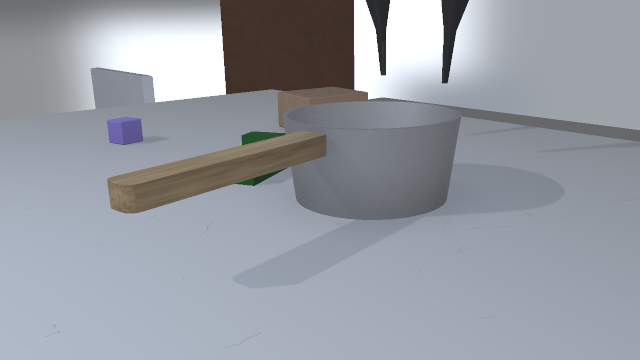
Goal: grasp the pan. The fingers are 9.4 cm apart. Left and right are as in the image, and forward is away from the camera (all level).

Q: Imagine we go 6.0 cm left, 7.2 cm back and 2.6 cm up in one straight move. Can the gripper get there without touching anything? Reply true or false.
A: true
